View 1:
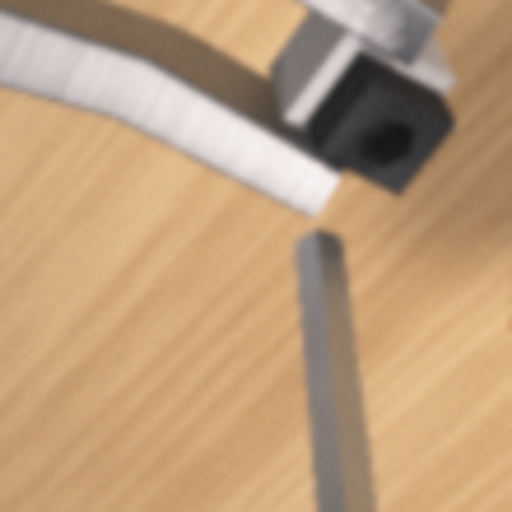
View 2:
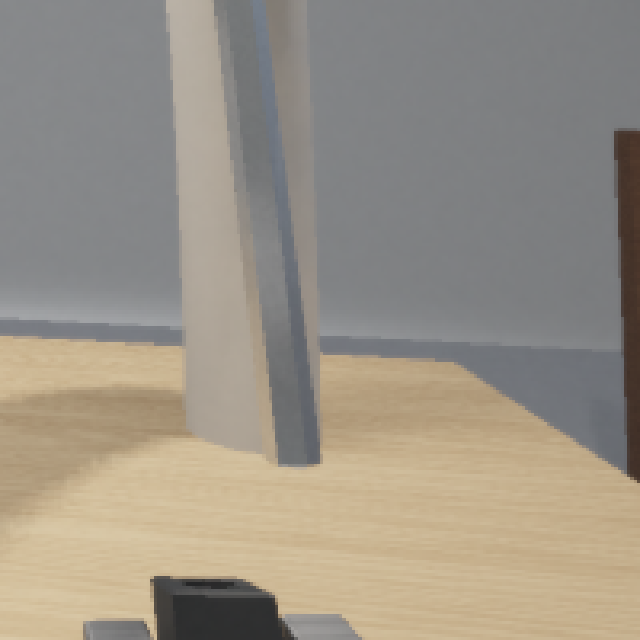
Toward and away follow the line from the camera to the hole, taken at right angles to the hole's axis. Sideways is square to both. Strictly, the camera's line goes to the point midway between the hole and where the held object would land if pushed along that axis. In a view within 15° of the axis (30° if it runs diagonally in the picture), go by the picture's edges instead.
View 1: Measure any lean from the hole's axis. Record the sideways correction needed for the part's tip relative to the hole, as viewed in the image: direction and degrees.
Left, 5°

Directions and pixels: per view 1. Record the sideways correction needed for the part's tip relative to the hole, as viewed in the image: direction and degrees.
Left, 5°

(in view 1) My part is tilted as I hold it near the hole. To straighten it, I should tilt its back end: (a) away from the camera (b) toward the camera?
a

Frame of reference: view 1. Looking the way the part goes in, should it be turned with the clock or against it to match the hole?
With it

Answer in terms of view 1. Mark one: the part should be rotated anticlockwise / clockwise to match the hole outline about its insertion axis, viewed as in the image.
clockwise

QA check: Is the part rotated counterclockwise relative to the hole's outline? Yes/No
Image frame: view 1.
Yes

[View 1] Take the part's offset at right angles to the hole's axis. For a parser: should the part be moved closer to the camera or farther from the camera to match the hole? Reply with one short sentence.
It should be moved closer to the camera.

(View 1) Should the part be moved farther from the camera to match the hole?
No

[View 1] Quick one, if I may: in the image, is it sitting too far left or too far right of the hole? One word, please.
left

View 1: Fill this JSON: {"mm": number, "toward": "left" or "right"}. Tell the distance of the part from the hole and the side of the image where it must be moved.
{"mm": 10.6, "toward": "right"}
